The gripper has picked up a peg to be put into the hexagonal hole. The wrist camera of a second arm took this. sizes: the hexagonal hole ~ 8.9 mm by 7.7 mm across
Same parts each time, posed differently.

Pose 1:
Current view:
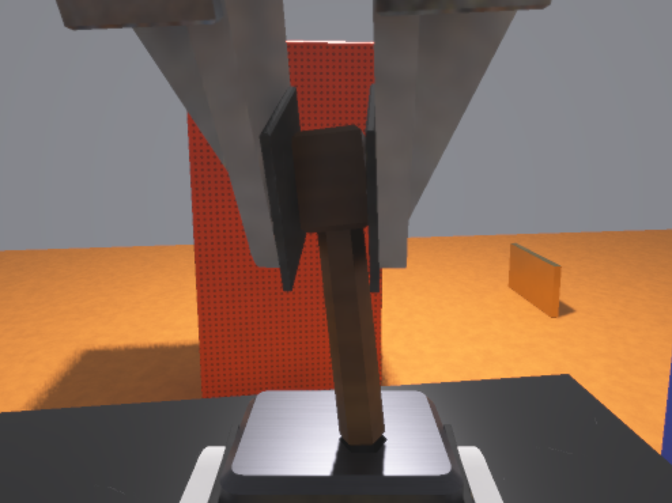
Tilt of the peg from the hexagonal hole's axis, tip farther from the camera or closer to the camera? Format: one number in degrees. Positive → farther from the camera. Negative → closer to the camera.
-2
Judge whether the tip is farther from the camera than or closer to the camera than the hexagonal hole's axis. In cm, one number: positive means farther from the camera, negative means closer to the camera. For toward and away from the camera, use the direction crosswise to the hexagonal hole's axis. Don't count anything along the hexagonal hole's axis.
0.01
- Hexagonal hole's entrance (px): [363, 439]
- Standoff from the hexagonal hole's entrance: 0.05 cm

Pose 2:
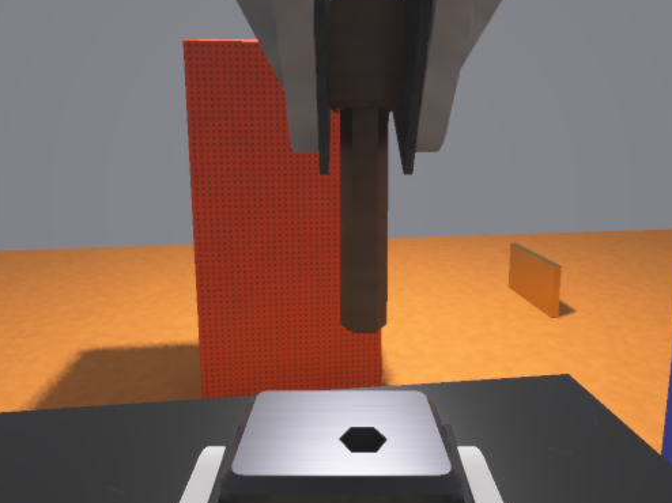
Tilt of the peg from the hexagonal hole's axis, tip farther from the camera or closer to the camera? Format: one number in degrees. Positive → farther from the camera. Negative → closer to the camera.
0
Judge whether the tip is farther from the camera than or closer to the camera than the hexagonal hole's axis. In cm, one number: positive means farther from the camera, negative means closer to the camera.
0.00
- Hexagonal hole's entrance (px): [363, 439]
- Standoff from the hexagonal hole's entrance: 2.08 cm

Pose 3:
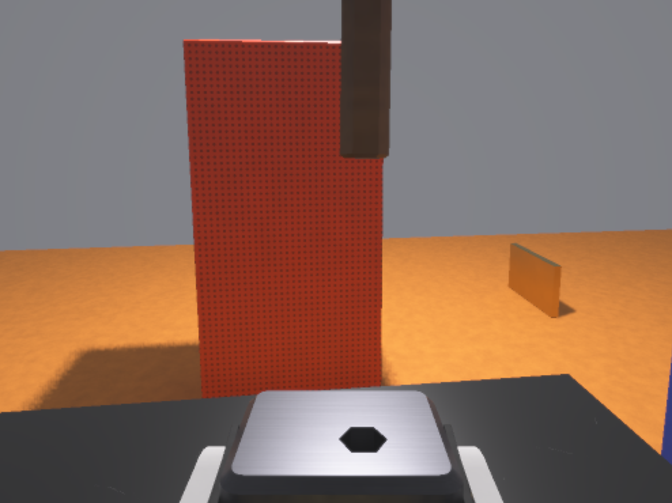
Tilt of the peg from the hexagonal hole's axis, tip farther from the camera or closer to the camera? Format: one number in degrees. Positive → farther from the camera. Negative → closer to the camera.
-2
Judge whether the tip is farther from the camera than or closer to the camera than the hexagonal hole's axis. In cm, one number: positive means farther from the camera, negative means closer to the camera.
-0.16
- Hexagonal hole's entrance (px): [363, 439]
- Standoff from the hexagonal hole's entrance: 5.06 cm
